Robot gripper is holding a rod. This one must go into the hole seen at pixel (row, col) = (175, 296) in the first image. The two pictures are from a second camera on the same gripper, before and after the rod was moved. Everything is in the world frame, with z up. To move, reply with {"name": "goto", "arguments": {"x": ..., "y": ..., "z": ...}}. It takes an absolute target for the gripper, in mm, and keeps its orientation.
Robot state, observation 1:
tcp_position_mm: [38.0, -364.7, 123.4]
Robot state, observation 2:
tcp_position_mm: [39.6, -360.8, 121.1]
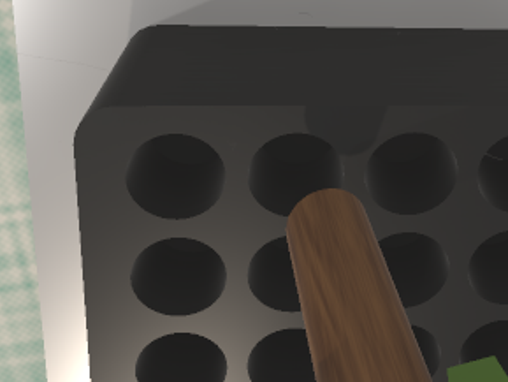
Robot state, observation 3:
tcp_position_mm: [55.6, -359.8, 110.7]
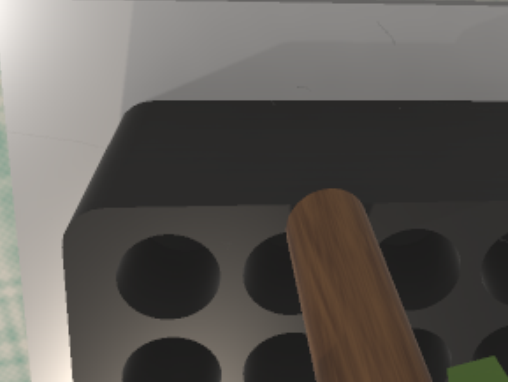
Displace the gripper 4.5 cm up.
{"name": "goto", "arguments": {"x": 55.6, "y": -359.8, "z": 155.7}}
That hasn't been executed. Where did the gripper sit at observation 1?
[38.0, -364.7, 123.4]
